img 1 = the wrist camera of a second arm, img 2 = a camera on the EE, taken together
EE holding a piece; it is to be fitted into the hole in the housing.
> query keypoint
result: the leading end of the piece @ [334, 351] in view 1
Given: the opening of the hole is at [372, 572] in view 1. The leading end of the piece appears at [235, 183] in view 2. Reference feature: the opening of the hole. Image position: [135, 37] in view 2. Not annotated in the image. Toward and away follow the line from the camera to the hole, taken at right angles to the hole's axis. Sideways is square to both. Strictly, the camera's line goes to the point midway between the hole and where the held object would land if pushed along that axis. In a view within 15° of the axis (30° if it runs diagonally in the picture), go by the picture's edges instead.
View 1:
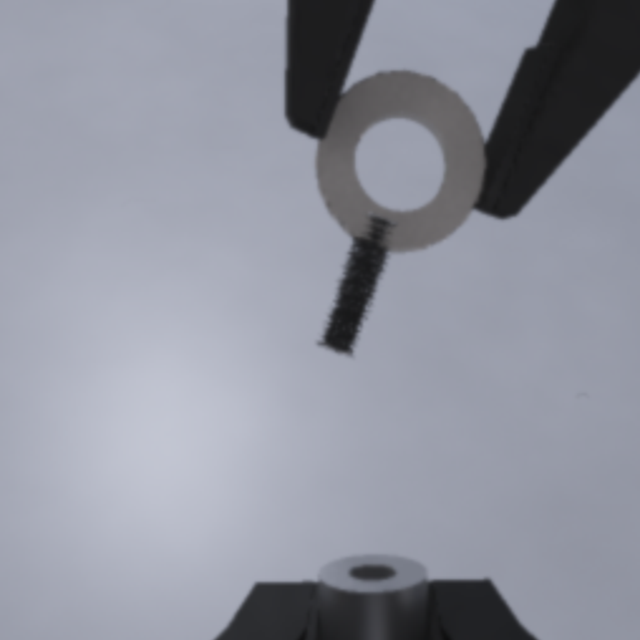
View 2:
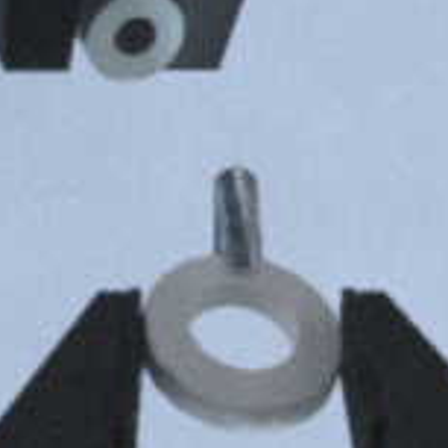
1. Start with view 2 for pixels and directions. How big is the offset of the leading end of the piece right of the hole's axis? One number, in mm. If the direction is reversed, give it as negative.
0.7
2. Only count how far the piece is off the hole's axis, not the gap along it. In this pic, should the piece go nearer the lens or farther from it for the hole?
Nearer
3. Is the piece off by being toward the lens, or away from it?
Away from the lens, 6.8 mm.
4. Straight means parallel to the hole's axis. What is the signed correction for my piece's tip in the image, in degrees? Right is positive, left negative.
-19.3°
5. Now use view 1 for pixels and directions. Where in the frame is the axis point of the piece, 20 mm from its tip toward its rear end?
[384, 210]
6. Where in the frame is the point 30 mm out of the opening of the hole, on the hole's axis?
[369, 357]
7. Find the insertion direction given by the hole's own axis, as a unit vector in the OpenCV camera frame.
[0.01, 0.97, 0.24]
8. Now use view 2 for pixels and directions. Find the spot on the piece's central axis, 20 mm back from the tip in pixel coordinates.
[239, 295]
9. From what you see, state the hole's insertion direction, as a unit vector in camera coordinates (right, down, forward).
[-0.36, -0.41, 0.84]
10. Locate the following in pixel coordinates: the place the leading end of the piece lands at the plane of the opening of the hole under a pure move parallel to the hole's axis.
[159, 65]
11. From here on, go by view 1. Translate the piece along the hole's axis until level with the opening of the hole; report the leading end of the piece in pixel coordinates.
[340, 561]
